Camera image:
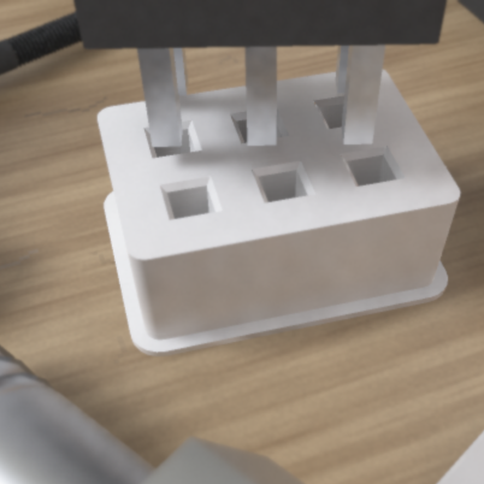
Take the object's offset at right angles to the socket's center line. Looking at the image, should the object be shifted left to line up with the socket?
No

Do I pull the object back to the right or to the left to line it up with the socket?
right

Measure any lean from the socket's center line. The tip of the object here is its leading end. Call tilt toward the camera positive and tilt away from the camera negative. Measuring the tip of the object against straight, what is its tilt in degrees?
+4°

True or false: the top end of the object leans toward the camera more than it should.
False

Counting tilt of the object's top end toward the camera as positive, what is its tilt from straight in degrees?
-4°

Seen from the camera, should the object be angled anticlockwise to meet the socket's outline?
Yes

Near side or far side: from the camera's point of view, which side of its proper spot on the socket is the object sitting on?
Far side

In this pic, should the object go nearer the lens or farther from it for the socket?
Nearer

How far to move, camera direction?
4.8 mm toward the camera.
